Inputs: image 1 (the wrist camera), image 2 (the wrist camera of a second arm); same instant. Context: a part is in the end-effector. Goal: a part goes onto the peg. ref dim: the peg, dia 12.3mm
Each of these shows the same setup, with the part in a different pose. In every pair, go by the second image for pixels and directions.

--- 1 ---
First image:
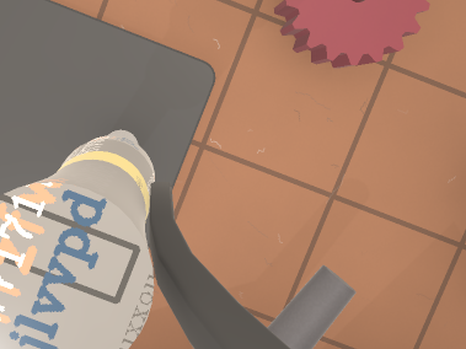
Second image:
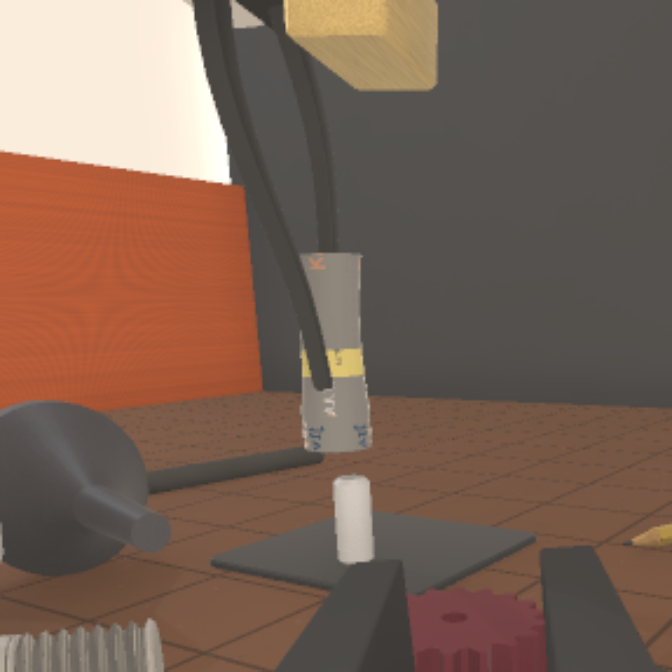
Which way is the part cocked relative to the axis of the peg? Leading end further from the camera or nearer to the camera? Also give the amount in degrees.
0°
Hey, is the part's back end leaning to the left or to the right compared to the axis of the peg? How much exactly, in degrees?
0°

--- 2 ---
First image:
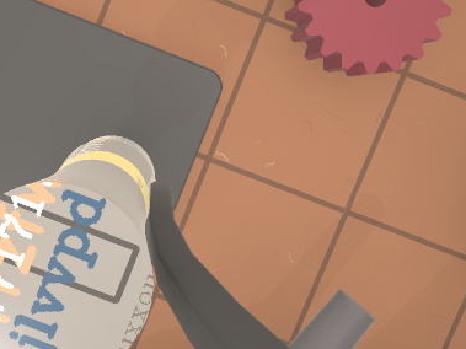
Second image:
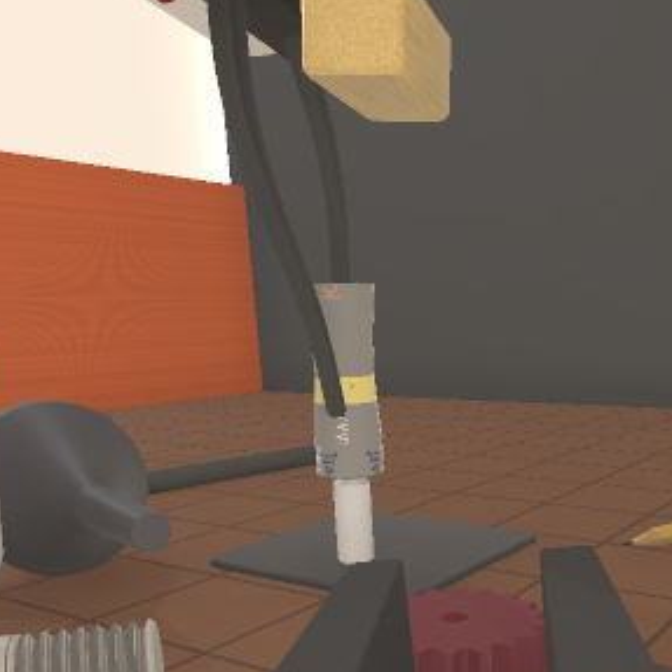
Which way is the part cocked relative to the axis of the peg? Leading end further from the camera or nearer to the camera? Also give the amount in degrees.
0°
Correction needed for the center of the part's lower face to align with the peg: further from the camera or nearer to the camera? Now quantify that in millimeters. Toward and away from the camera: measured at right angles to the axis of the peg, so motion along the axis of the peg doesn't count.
0.0 mm
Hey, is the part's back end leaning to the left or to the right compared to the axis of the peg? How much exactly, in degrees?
0°

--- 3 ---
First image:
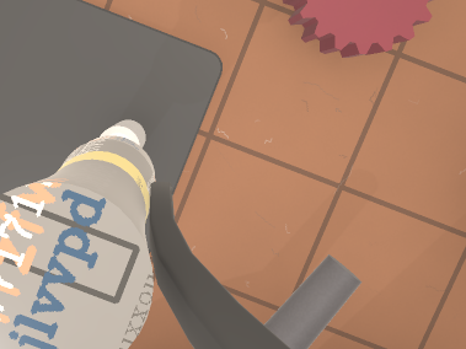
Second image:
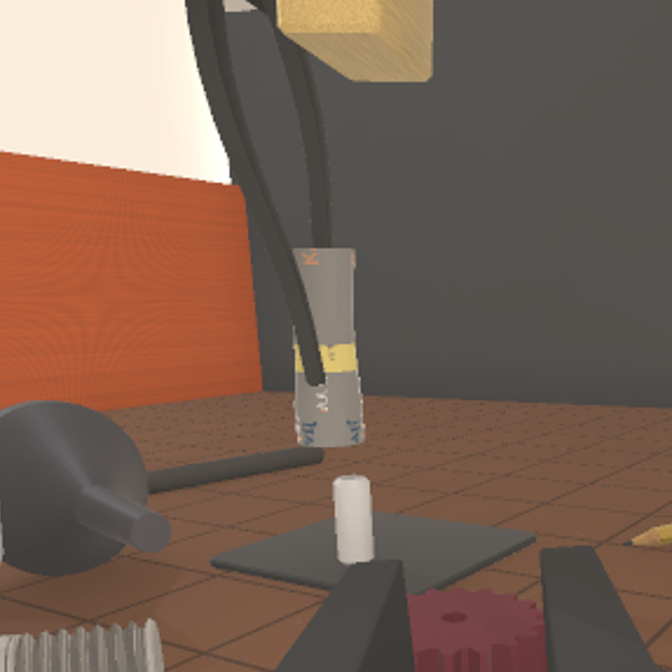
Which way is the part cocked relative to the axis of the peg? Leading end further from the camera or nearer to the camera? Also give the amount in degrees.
further, 2°
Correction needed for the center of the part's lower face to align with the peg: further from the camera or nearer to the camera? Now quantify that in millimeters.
nearer, 2.0 mm
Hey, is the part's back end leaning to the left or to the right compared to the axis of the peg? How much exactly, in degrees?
0°

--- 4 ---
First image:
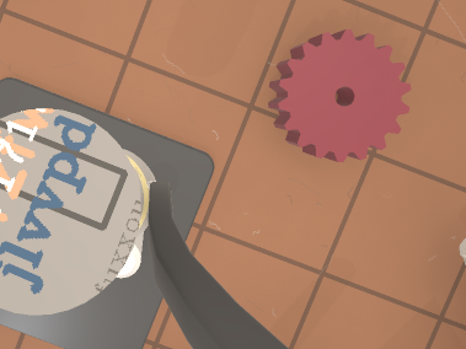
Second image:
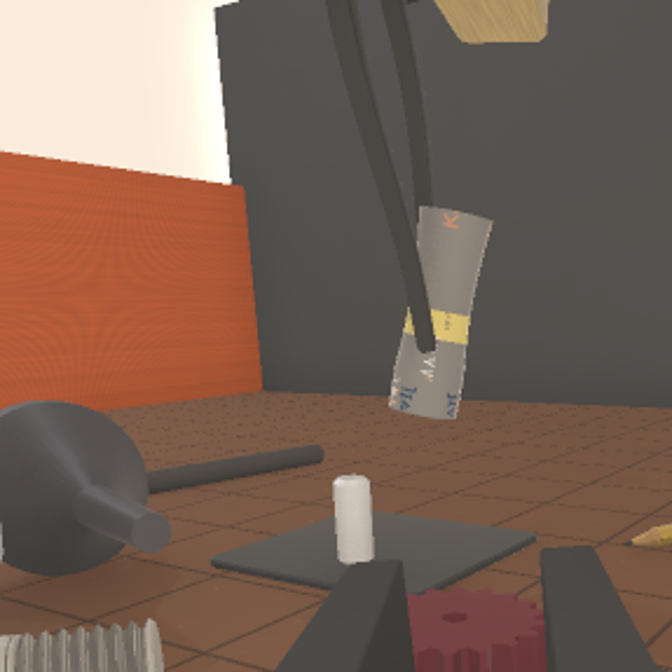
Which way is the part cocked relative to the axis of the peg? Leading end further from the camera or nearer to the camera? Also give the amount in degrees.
further, 1°
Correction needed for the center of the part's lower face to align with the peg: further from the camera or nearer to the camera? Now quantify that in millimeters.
further, 7.9 mm
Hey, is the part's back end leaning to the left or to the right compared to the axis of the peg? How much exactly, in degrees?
right, 12°
